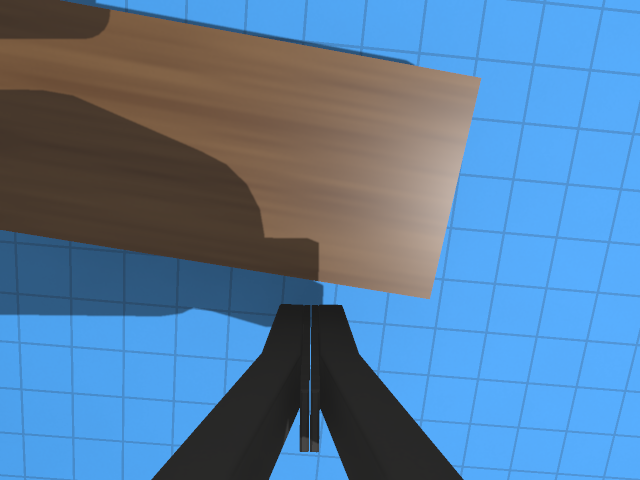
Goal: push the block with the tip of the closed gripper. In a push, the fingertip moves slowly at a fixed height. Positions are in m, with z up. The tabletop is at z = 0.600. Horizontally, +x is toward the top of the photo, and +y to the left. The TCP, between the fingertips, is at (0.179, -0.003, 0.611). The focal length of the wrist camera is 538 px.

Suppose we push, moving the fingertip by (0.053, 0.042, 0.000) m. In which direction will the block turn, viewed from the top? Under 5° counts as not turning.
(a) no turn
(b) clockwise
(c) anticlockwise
b

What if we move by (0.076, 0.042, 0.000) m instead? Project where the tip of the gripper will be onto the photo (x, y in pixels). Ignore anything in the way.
(122, 8)

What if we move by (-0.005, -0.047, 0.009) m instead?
(504, 358)
